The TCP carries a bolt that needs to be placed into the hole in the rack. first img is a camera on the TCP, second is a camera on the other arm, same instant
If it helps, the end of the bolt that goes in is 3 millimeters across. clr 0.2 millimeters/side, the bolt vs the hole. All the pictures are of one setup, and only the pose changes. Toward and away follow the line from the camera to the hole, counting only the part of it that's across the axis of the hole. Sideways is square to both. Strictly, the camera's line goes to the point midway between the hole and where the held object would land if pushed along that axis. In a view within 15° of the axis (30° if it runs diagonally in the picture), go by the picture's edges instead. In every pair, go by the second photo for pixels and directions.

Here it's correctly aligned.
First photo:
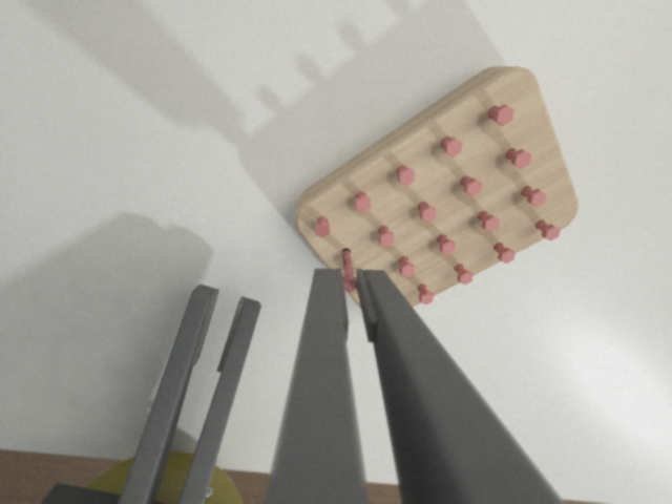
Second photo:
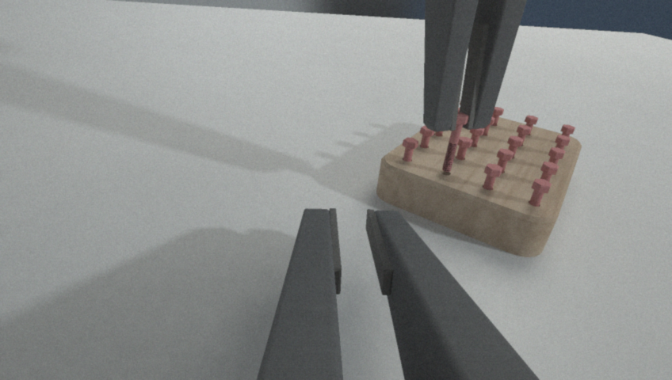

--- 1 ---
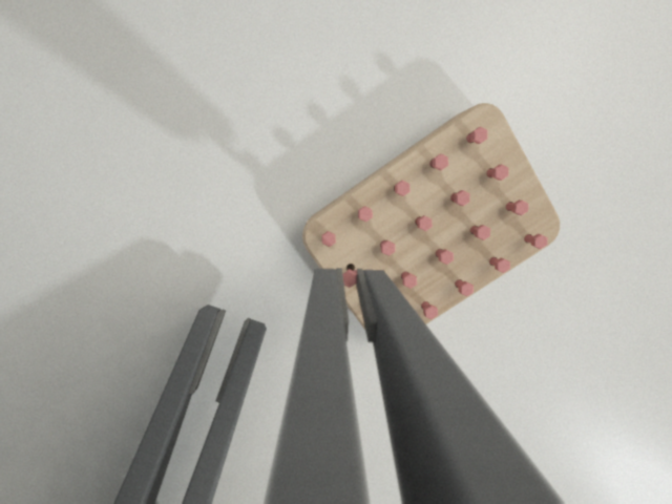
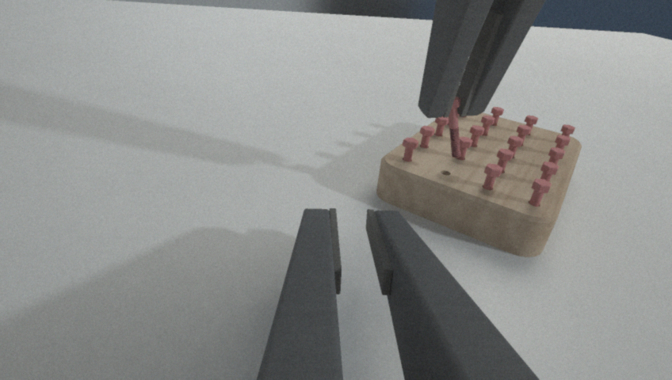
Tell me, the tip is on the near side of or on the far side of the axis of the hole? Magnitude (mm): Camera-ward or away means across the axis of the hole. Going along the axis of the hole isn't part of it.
far side, 1.4 mm
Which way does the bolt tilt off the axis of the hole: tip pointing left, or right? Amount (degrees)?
right, 17°
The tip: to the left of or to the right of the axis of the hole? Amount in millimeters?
right, 2.0 mm

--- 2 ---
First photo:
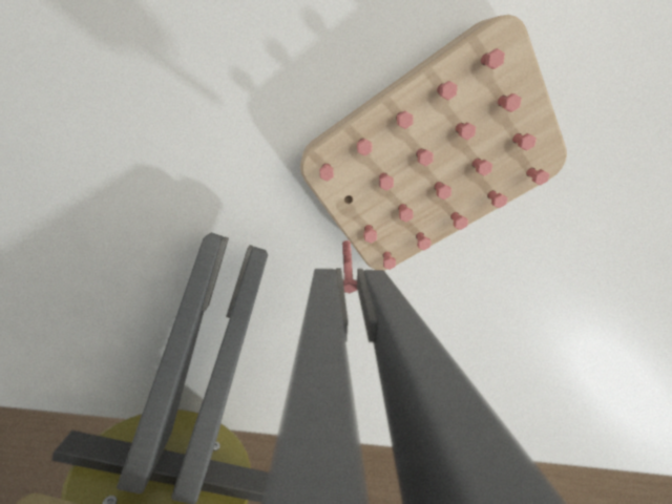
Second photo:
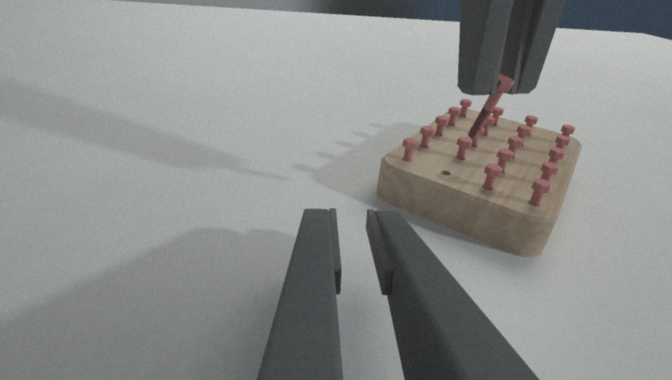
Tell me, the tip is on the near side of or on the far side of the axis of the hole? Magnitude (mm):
near side, 7.8 mm
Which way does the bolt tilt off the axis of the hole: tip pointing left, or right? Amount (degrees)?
left, 12°
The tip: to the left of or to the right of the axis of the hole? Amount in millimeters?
right, 5.0 mm
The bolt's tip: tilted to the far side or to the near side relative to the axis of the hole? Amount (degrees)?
far side, 13°
